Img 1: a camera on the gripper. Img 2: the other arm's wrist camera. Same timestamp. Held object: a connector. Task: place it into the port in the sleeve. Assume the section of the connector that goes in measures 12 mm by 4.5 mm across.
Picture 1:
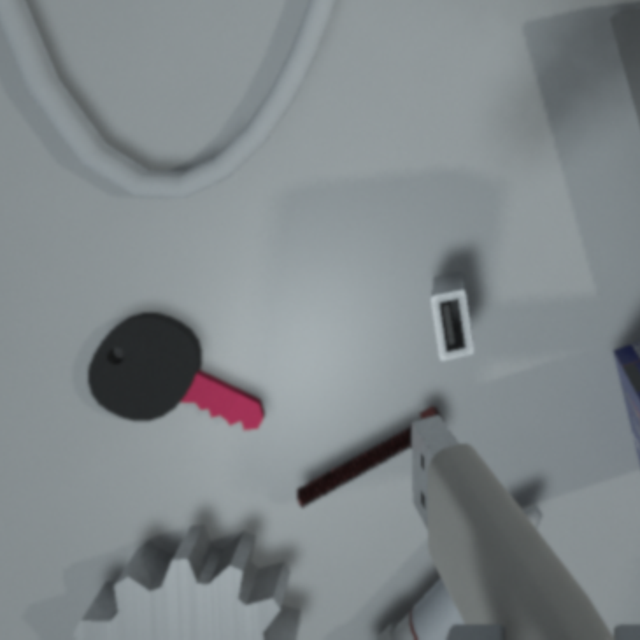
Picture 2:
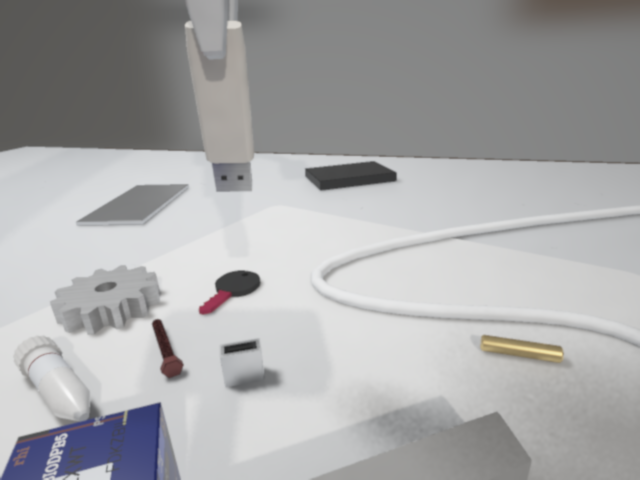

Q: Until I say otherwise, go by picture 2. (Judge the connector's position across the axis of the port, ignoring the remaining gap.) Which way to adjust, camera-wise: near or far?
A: Near.
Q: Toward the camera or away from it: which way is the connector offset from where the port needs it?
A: Away
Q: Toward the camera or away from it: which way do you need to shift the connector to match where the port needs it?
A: Toward
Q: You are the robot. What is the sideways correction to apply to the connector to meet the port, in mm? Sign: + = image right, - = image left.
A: -5.6 mm
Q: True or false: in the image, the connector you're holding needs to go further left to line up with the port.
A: True
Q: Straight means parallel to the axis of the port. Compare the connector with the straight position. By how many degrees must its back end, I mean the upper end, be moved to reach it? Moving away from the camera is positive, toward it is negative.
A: +19°
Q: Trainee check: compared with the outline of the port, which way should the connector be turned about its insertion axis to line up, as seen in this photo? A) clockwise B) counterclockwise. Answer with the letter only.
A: B
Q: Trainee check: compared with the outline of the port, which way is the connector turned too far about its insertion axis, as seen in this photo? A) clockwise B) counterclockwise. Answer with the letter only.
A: A
